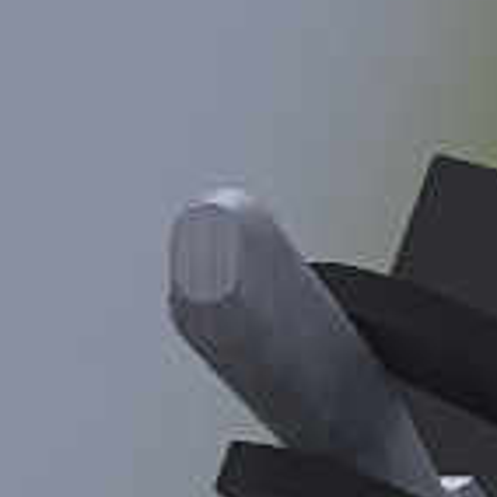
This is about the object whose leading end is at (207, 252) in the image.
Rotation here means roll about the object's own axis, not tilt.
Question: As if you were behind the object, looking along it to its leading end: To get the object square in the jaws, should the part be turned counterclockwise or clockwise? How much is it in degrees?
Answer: 18° counterclockwise

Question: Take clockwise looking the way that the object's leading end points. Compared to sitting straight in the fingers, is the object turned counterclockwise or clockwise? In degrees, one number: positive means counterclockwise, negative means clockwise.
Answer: -18
